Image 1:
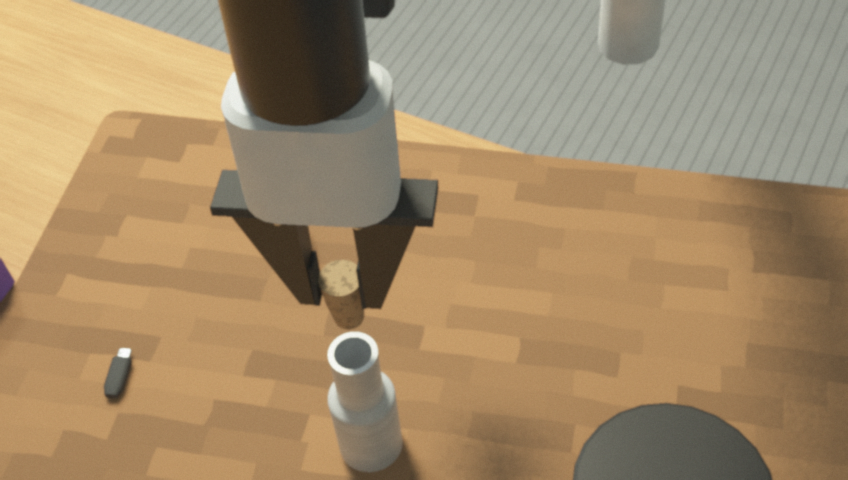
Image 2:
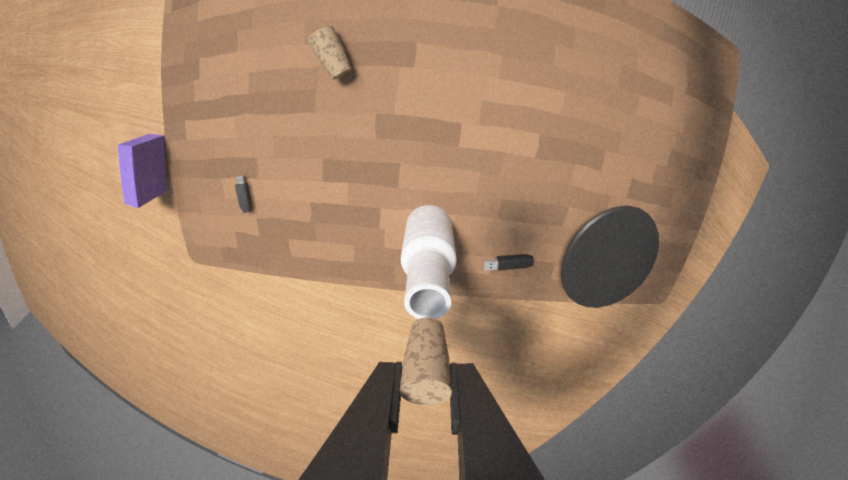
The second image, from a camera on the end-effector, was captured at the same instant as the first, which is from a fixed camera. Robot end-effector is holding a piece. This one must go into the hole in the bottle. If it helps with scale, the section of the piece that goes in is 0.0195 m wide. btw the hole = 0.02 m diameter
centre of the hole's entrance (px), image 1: (352, 353)
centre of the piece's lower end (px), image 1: (349, 316)
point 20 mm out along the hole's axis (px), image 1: (348, 331)
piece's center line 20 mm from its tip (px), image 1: (344, 295)
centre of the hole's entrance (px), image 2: (427, 303)
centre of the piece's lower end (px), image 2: (427, 328)
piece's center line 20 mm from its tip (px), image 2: (426, 362)
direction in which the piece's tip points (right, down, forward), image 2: [0.04, -0.53, 0.85]
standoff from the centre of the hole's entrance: 0.0254 m
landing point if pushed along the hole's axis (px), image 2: (428, 295)
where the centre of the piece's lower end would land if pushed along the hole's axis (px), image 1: (354, 344)
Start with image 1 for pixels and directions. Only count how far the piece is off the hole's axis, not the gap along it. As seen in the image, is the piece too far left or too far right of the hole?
Too far right
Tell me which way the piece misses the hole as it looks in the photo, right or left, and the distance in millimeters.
Right, 1.8 millimeters
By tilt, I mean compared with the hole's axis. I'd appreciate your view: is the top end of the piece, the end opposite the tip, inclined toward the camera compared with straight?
Yes
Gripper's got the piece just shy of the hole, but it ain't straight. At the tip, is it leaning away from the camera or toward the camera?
Away
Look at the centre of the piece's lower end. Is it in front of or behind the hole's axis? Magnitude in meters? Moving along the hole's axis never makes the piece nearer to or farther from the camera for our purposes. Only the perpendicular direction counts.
0.0051 m behind
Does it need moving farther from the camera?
No.
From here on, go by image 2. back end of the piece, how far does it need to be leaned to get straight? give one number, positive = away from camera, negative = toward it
-3°
